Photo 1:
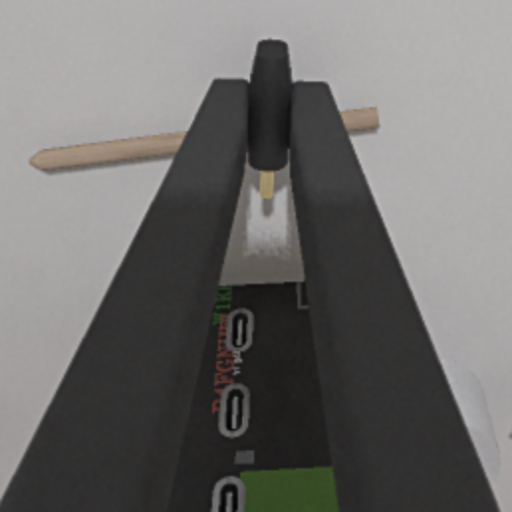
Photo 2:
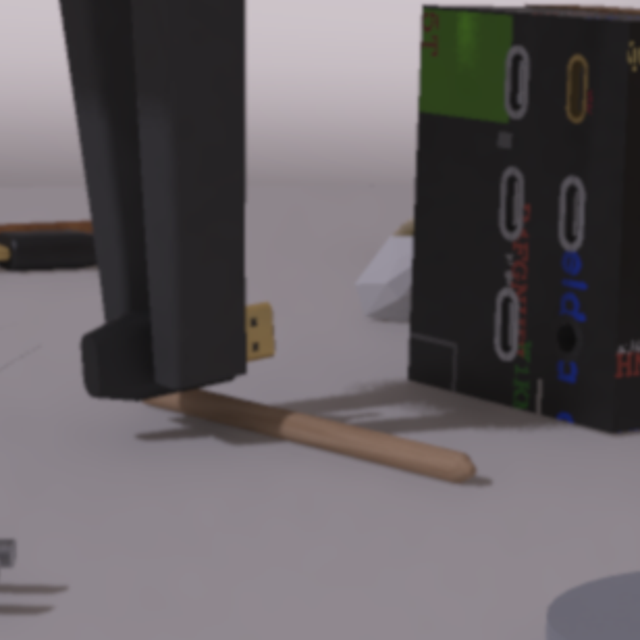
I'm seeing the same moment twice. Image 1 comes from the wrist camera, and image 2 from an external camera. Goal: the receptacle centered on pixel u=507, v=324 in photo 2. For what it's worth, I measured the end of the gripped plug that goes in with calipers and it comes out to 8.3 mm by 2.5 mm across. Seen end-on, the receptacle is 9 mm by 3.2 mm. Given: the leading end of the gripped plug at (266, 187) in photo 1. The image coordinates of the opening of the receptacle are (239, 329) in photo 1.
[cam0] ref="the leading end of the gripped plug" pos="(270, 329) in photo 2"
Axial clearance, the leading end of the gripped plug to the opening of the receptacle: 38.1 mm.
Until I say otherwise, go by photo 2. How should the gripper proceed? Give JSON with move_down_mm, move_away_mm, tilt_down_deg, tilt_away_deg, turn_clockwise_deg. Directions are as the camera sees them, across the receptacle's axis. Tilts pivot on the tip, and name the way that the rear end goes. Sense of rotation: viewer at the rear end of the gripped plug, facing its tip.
{"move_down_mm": 2.7, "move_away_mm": -7.6, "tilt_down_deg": -6, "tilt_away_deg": -7, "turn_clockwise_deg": 0}
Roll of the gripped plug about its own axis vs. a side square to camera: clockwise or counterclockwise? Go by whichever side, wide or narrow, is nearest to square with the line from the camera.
Clockwise
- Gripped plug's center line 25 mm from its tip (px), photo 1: (271, 65)
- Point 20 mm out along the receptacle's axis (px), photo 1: (232, 258)
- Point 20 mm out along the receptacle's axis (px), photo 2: (402, 334)
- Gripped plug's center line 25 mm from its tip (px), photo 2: (111, 361)
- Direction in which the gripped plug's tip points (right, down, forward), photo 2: [0.78, -0.12, 0.61]
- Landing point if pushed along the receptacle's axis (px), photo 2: (475, 310)
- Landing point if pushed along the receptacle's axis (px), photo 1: (277, 332)
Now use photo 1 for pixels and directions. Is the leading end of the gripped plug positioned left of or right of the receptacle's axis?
Right
